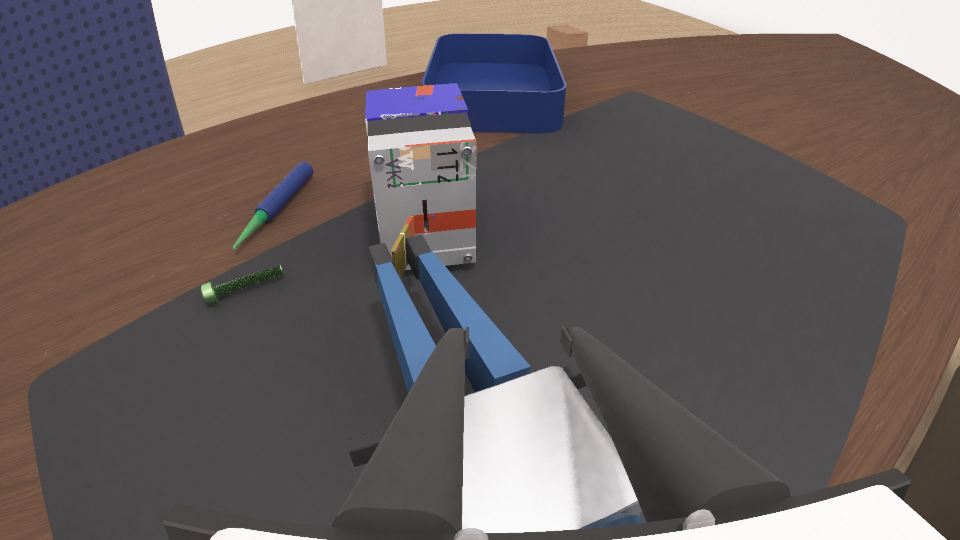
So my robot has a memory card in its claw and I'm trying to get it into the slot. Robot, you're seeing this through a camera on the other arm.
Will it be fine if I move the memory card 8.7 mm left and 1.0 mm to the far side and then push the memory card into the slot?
Not yet. That move goes the wrong way. Tilt the memory card's tail end 22° right, pivoting on its leading end. Turn it 2° counterclockwise, as seen from its tail end. Move the memory card 8.7 mm right and 1.0 mm to the far side. Then guide it straight in.
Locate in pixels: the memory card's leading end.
(412, 232)
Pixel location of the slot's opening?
(425, 217)
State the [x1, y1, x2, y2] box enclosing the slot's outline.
[422, 200, 428, 233]
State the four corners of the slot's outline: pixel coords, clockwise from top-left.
(422, 200), (426, 200), (428, 233), (424, 233)
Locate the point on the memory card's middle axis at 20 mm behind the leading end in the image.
(401, 254)
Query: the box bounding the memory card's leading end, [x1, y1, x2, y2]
[410, 215, 415, 249]
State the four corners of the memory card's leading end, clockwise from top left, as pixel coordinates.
(410, 215), (413, 215), (415, 249), (411, 249)
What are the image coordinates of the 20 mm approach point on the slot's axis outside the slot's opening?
(429, 237)
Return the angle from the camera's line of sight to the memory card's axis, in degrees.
41
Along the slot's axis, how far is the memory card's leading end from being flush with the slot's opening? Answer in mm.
14.8 mm
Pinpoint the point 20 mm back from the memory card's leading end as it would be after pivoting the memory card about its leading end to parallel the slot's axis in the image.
(415, 255)
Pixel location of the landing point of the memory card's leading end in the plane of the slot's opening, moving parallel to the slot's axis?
(410, 218)
